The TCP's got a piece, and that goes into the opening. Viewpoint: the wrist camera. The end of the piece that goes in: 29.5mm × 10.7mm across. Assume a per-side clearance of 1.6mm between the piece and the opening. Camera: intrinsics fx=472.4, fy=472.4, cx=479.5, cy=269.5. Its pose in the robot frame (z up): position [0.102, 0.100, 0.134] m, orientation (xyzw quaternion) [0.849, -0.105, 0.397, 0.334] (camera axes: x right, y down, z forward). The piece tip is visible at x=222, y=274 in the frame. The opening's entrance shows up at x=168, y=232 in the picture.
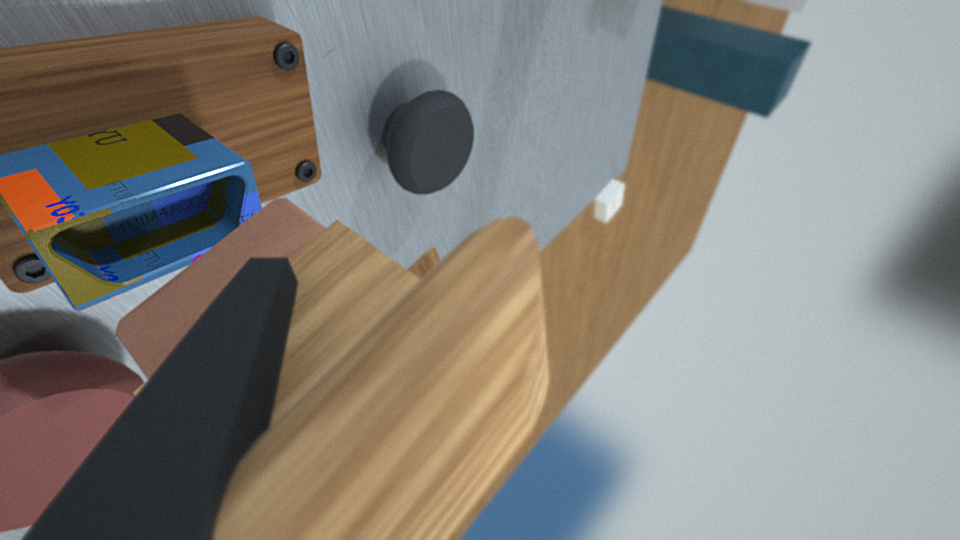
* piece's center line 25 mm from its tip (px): x=316, y=367
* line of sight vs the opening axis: 34°
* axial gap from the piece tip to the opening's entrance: 25.7 mm
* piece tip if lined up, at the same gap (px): x=237, y=302
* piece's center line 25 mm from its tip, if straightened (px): x=316, y=367
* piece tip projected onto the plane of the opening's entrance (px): x=152, y=205
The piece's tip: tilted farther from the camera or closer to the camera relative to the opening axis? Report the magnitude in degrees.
0°
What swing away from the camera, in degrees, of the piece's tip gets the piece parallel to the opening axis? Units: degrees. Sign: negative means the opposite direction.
0
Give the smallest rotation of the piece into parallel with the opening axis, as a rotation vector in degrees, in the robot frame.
[0, 0, 0]
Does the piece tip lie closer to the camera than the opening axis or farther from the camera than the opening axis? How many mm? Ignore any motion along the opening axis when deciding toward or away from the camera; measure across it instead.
6.4 mm closer
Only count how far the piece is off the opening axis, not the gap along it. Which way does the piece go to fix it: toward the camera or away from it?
Away from the camera, 6.4 mm.
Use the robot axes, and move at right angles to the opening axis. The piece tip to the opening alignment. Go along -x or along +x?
+x
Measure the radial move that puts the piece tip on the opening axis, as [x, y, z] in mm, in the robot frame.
[0.7, -6.5, 0.0]
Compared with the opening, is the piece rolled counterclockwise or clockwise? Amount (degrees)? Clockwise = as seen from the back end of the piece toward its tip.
20° counterclockwise
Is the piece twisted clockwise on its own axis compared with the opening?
no
